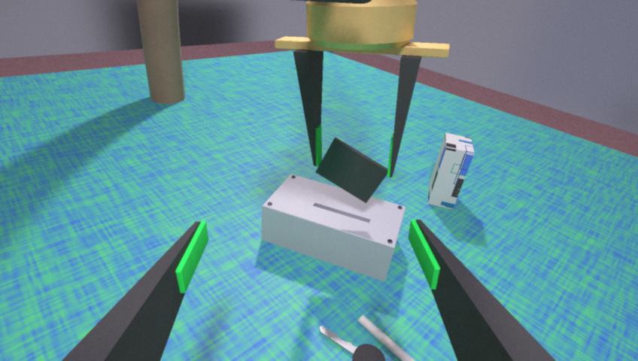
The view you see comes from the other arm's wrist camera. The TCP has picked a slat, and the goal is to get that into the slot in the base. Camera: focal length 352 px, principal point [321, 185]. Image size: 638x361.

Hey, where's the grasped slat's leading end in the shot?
[341, 187]

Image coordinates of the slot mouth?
[341, 212]

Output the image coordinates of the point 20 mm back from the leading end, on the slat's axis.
[351, 171]

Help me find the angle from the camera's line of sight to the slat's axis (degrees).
56

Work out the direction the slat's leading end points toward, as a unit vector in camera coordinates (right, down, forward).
[-0.41, 0.70, 0.58]

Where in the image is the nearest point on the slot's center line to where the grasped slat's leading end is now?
[345, 187]

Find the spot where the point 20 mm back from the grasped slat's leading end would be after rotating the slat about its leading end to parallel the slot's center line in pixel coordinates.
[344, 168]

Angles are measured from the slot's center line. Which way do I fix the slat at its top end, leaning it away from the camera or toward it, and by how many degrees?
Away from the camera, 4°

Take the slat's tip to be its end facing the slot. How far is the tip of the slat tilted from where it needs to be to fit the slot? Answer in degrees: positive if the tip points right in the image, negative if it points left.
-19°

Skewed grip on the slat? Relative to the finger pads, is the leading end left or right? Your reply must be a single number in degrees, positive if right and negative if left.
-26
